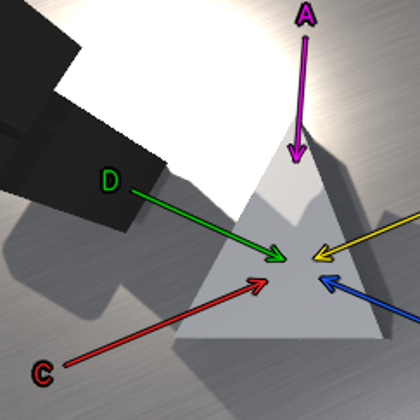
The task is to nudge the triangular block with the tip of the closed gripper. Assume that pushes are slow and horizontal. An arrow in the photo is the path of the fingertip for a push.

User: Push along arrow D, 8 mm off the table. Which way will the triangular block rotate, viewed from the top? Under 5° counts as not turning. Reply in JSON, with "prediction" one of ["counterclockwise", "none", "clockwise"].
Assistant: {"prediction": "none"}
